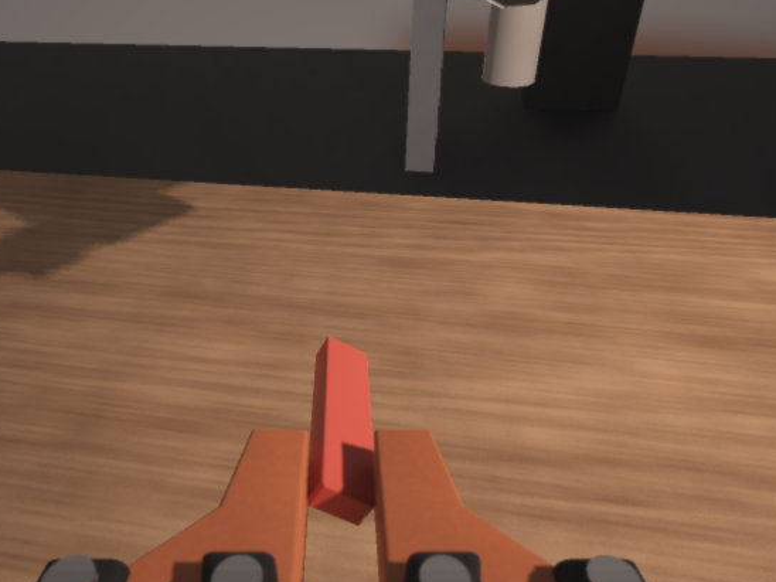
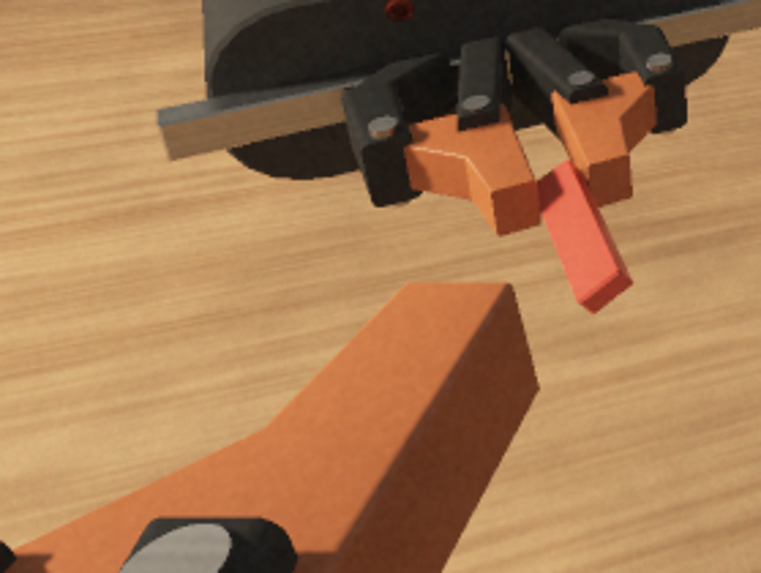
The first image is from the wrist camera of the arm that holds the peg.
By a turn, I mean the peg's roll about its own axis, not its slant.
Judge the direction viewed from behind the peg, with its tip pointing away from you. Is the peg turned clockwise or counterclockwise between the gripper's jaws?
Clockwise
